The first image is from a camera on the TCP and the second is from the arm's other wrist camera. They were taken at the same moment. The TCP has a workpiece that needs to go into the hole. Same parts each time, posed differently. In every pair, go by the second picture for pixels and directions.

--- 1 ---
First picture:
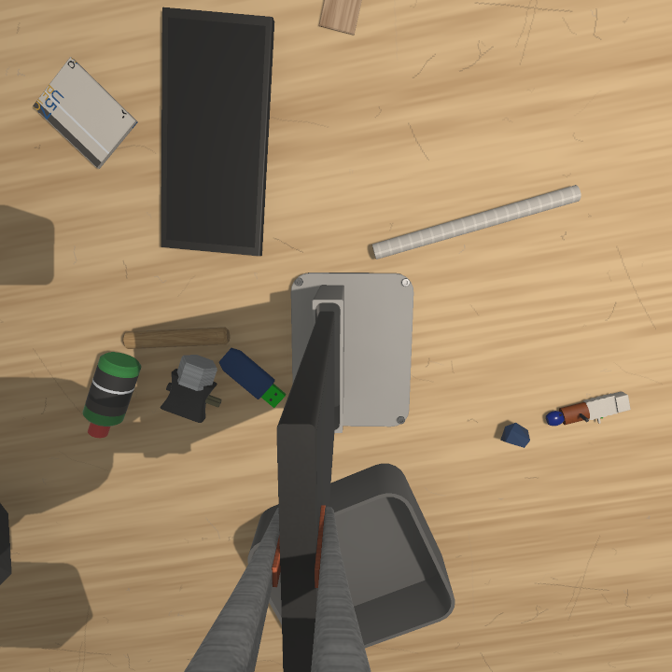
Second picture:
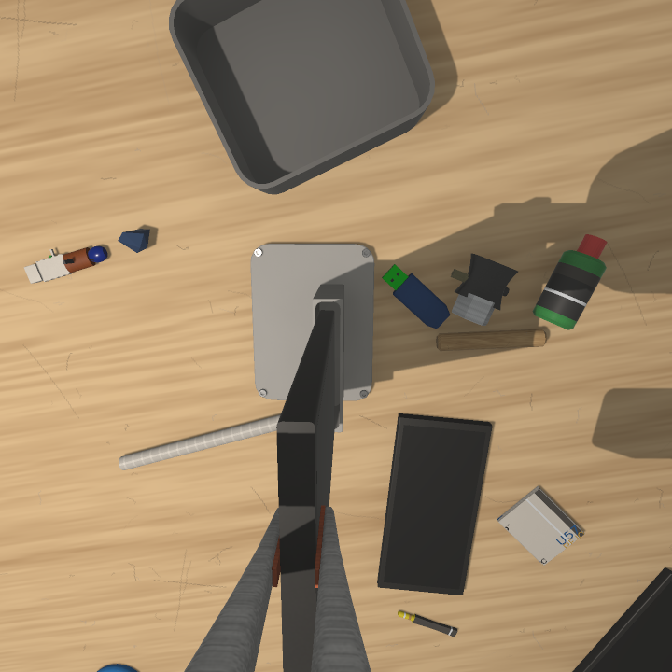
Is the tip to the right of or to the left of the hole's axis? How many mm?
0.0 mm

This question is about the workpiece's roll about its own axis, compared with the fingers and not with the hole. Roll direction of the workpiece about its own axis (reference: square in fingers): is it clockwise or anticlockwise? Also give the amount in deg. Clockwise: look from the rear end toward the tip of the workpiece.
0 degrees

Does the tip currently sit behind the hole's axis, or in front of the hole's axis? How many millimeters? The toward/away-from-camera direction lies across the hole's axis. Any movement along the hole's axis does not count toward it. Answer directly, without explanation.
0.0 mm

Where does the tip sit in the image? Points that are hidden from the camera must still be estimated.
(326, 373)

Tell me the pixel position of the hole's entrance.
(327, 367)

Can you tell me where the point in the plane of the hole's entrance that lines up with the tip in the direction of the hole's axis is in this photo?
(327, 367)

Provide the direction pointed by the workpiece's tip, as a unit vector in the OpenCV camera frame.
[0.03, -0.22, 0.98]

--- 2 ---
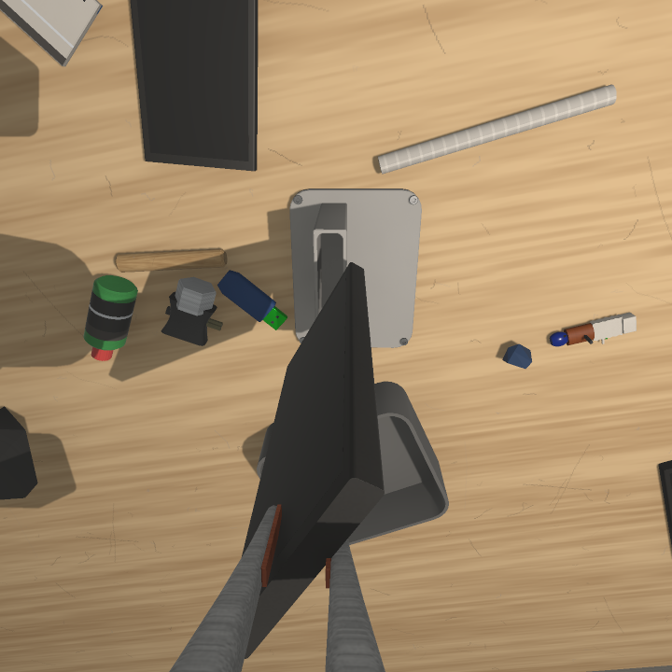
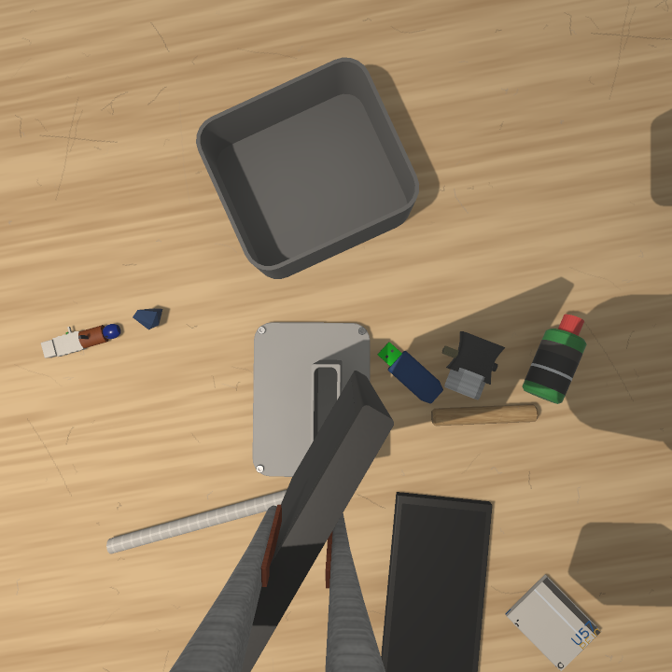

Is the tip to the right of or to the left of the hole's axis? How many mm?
Right, 2.8 mm

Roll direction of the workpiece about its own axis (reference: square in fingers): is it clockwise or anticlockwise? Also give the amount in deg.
Clockwise, 30 degrees

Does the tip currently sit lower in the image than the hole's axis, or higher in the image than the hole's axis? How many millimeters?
Higher, 4.4 mm

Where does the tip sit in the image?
(329, 428)

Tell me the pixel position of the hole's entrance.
(325, 431)

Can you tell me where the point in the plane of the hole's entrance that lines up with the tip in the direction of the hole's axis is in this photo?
(330, 423)

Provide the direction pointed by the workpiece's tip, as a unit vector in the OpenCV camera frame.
[0.03, 0.02, 1.00]

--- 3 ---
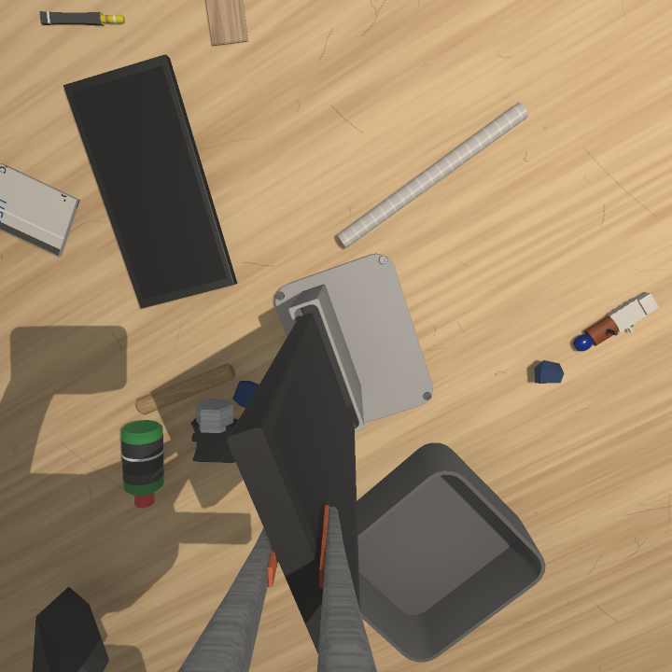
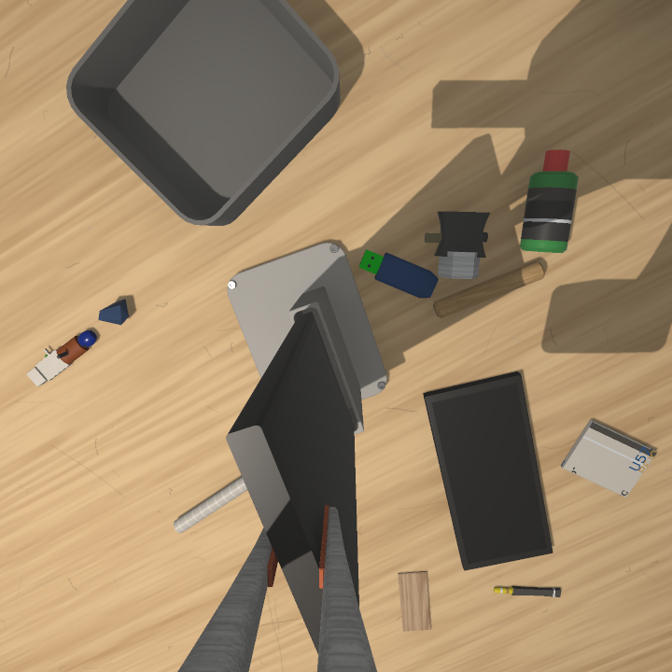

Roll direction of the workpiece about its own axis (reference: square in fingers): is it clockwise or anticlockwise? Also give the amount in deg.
Anticlockwise, 19 degrees

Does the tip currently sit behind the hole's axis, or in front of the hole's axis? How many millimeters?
In front, 1.0 mm

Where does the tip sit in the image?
(326, 373)

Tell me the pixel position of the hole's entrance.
(327, 373)

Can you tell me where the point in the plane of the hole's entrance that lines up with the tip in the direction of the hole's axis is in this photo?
(327, 371)

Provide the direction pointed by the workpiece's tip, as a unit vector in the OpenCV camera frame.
[0.03, -0.22, 0.98]

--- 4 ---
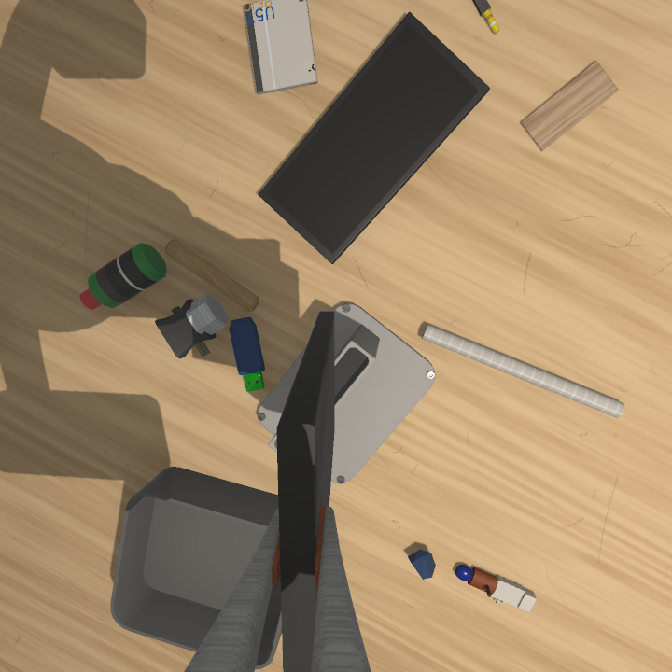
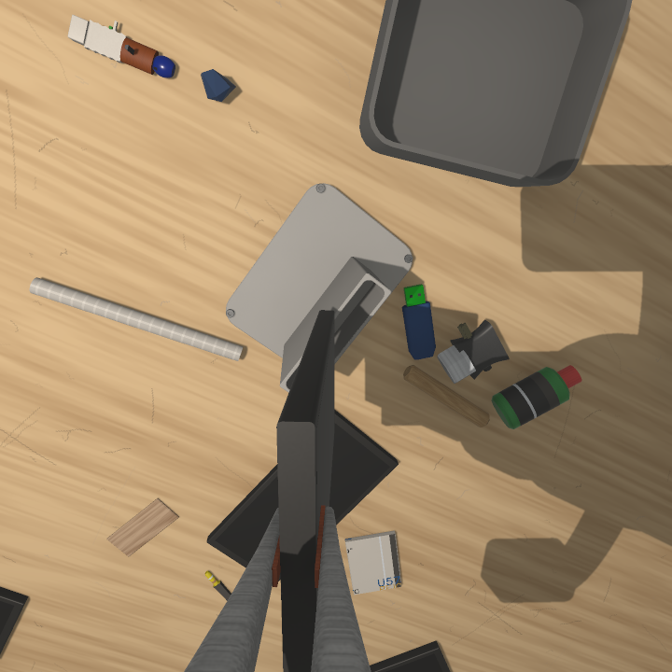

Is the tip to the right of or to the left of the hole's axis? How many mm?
Left, 6.8 mm

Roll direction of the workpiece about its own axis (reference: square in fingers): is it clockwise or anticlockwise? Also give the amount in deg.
0 degrees

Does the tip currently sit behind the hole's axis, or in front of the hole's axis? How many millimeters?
Behind, 15.2 mm

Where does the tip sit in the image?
(326, 373)

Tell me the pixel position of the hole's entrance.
(334, 340)

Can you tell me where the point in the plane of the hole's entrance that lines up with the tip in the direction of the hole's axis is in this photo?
(326, 371)

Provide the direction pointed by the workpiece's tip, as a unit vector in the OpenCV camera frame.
[0.03, -0.22, 0.98]

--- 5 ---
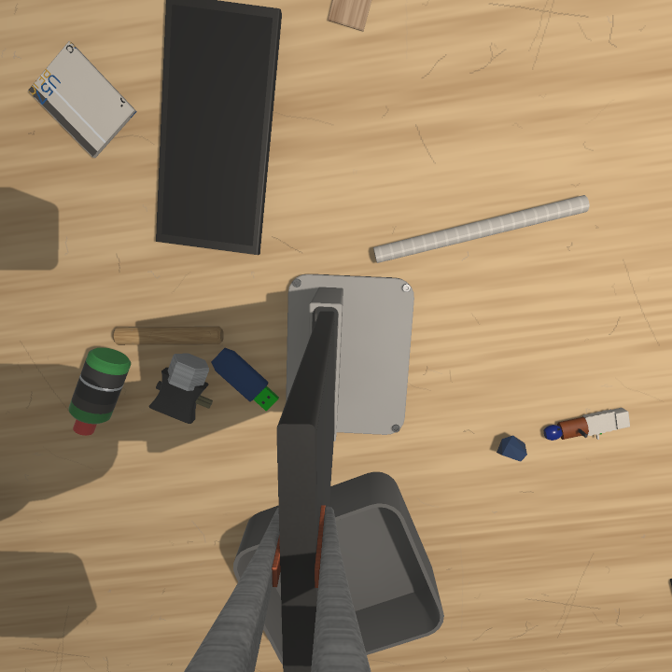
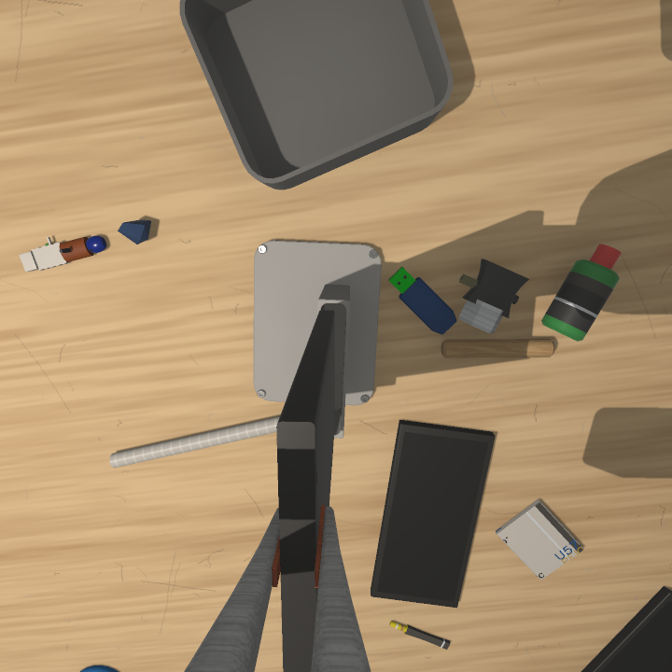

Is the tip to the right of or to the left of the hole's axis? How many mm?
Left, 1.9 mm

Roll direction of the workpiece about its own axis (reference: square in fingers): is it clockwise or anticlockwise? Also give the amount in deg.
0 degrees

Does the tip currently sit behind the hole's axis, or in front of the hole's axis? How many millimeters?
Behind, 0.9 mm

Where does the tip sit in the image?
(326, 373)

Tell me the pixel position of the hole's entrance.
(331, 371)

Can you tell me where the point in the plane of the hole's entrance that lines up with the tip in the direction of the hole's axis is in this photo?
(327, 372)

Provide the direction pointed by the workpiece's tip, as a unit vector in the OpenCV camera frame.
[0.03, -0.22, 0.98]

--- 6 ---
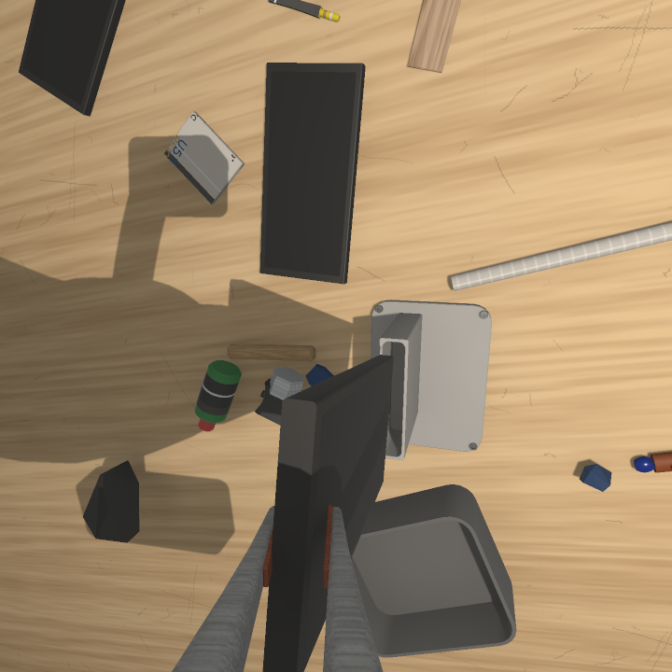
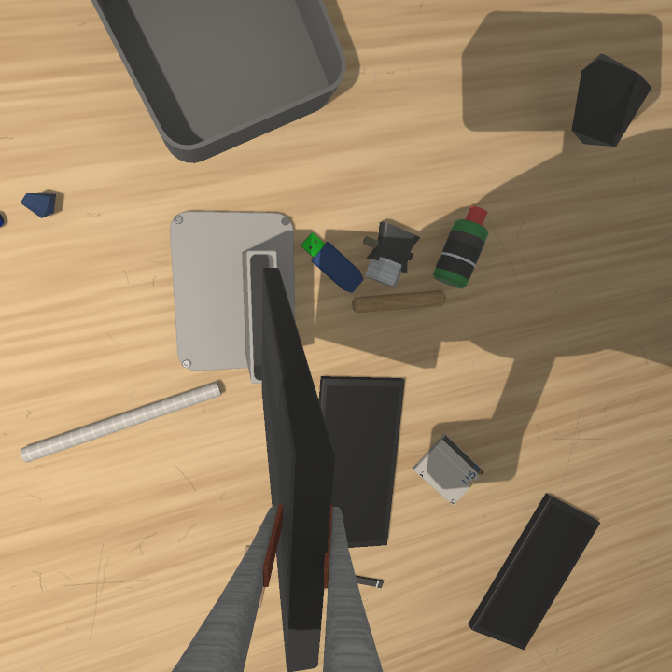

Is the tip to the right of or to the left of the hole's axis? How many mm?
Right, 0.4 mm

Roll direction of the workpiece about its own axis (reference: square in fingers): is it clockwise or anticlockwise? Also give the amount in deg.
Clockwise, 4 degrees

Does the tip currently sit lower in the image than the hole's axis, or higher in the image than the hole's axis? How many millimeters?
Lower, 3.0 mm

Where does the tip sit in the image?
(270, 333)

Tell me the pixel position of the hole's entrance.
(263, 318)

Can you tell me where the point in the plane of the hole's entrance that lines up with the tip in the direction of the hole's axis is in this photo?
(264, 323)

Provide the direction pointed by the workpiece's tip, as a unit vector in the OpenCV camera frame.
[-0.19, -0.39, 0.90]
